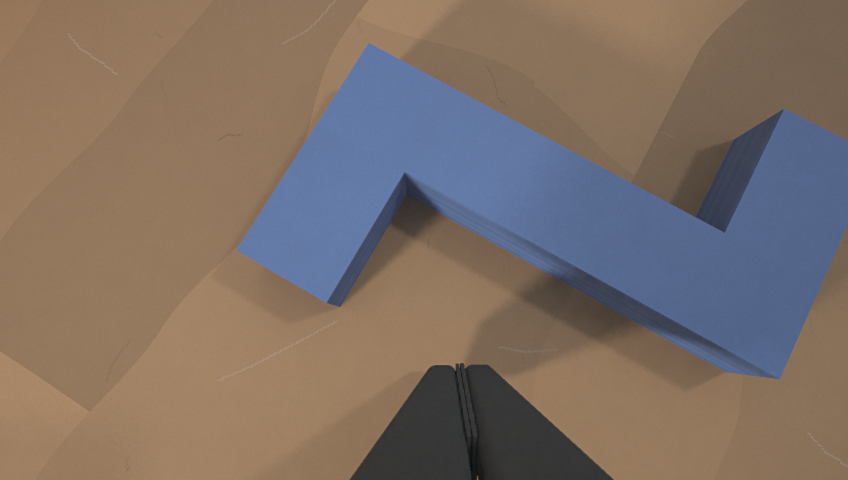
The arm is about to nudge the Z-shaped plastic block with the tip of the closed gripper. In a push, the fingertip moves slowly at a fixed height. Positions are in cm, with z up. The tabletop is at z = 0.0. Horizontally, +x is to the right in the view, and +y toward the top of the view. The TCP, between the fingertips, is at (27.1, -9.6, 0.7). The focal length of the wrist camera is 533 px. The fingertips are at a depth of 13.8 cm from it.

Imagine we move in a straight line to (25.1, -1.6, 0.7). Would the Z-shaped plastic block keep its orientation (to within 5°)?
No

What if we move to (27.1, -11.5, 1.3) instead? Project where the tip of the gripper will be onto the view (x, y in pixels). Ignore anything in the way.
(462, 463)

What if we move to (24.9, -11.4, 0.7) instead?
(371, 453)

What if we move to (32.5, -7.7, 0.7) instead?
(659, 307)

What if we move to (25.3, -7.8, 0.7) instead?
(390, 309)
